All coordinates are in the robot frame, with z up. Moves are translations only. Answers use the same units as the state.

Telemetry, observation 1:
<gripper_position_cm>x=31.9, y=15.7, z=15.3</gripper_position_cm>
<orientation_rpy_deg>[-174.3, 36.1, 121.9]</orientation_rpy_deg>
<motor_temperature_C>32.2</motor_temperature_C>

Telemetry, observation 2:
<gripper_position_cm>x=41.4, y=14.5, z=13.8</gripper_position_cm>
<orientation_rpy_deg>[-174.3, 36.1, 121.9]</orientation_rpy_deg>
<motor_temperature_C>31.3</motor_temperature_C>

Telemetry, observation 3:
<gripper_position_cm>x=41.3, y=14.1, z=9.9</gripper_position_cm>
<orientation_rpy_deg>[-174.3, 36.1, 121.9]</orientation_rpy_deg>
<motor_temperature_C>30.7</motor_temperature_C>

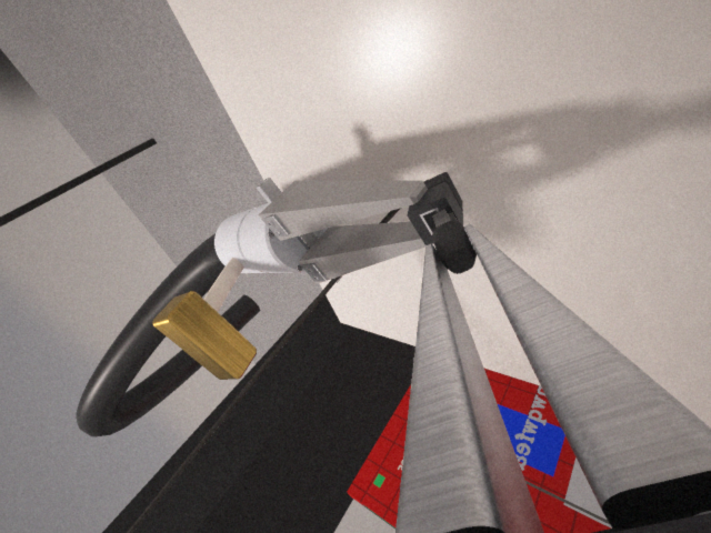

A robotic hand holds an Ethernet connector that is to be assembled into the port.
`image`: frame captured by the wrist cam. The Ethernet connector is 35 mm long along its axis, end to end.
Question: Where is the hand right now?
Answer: x=41.3, y=14.1, z=9.9
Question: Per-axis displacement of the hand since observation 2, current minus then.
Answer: x=-0.1, y=-0.4, z=-3.9
